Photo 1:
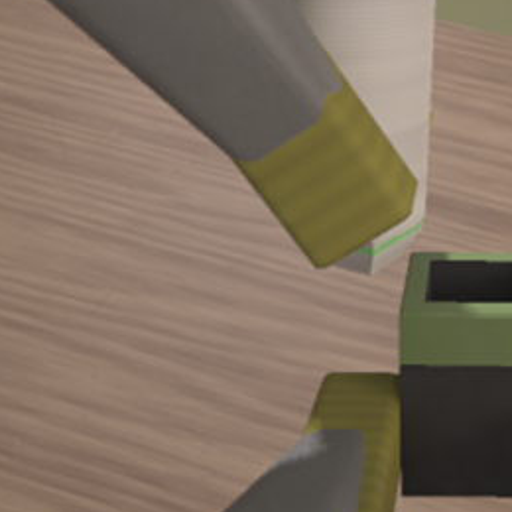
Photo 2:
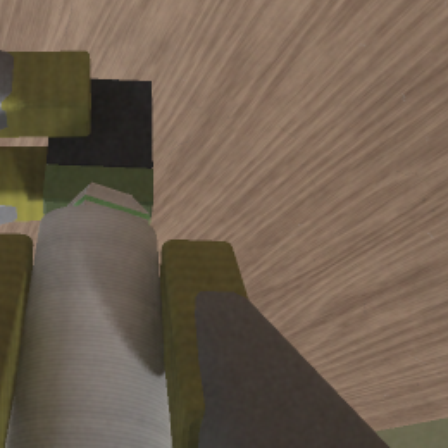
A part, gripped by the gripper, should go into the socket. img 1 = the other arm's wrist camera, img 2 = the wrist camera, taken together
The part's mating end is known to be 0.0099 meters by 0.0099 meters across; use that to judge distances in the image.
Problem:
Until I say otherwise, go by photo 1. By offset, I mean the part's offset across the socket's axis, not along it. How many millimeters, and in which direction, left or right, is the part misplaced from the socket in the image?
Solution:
13.0 mm, left

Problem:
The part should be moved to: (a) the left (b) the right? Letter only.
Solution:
b

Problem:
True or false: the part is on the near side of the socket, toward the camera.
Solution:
False

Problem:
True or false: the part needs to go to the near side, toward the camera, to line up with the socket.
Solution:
True

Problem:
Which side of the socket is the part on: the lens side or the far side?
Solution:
the far side

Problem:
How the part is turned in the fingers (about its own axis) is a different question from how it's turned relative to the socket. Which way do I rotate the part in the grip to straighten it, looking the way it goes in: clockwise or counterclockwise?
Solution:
counterclockwise

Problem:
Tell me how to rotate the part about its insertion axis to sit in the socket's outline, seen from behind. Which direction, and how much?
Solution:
Counterclockwise, 28 degrees
